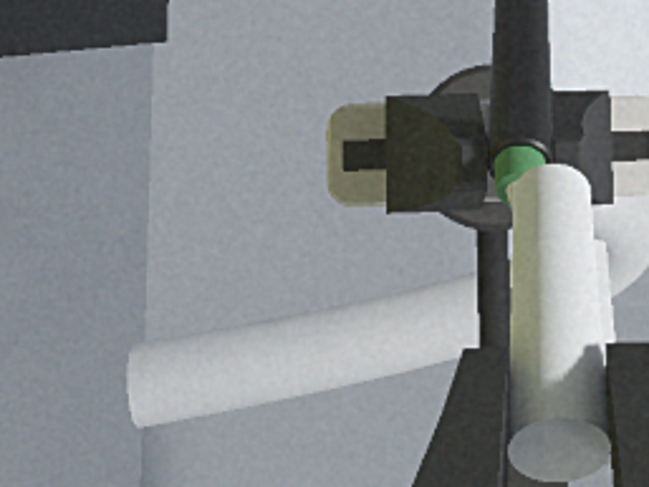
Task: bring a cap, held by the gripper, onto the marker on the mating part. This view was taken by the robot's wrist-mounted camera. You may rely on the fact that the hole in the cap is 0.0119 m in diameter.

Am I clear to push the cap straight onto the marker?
No. Tilt the cap's rear end 4° farther from the camera, pivoting on its leading end. Move the cap 6.3 mm left and 5.9 mm farther from the camera. Then push it straight on.

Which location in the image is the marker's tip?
(519, 208)

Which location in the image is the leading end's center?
(551, 192)

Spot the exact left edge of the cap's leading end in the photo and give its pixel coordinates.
(513, 193)

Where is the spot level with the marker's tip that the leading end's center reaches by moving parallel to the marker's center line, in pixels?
(551, 185)
